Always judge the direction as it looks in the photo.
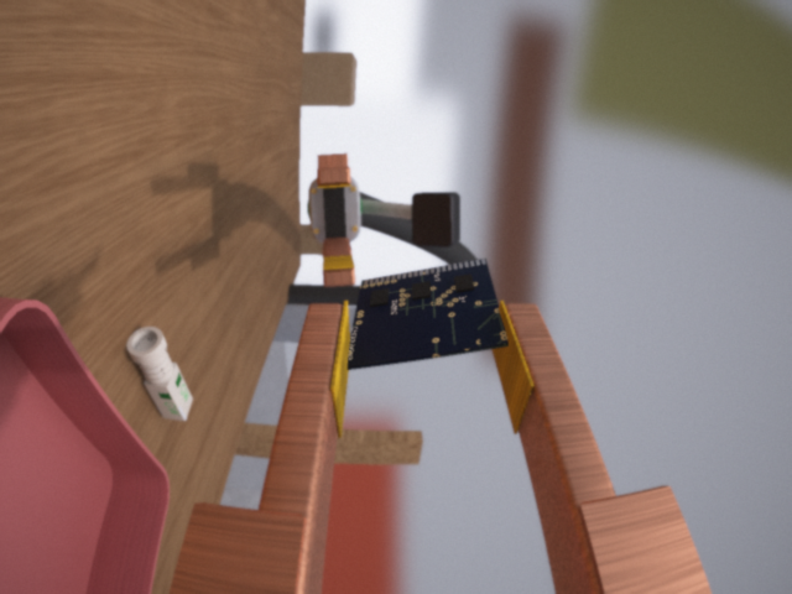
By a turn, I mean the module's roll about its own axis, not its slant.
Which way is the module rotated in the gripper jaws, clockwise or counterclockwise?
Counterclockwise

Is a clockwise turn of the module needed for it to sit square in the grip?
Yes
